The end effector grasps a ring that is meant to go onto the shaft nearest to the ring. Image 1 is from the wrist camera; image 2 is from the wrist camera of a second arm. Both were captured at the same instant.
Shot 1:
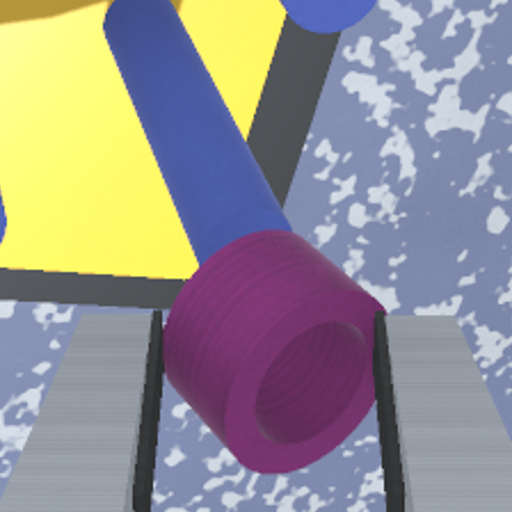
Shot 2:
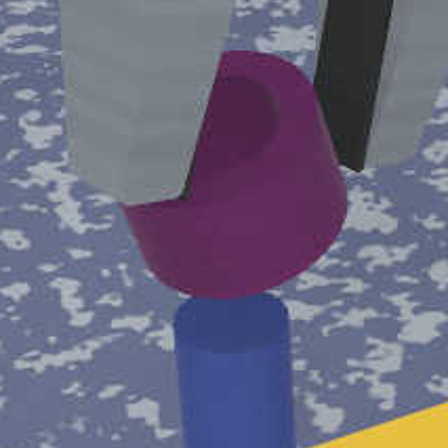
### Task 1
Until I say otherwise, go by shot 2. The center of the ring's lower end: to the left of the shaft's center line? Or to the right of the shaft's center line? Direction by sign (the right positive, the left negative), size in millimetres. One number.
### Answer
2
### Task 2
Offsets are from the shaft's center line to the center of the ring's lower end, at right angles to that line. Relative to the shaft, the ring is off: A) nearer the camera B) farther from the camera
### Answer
B
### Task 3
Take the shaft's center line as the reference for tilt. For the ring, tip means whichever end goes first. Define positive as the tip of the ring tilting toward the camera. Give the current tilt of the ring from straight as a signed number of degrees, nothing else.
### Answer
-12
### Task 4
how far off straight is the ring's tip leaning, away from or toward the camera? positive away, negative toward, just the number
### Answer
+12°
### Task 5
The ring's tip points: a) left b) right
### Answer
b
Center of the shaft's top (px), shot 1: (247, 250)
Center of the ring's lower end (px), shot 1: (243, 315)
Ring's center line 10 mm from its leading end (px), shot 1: (299, 370)
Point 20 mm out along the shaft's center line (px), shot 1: (303, 371)
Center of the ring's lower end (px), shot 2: (243, 219)
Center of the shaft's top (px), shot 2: (230, 318)
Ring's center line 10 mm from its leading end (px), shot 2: (214, 144)
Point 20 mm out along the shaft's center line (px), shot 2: (218, 136)
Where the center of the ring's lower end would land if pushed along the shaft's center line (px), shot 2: (249, 301)
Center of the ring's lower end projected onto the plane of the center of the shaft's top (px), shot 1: (220, 262)
